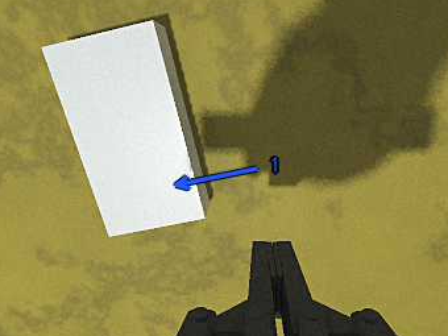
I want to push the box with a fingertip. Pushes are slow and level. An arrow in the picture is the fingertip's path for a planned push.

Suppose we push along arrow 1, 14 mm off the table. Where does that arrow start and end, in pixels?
From (256, 168) to (176, 184)

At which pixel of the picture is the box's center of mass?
(136, 134)

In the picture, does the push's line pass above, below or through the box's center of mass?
Below it

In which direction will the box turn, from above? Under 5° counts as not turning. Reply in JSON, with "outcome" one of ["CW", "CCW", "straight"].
{"outcome": "CW"}
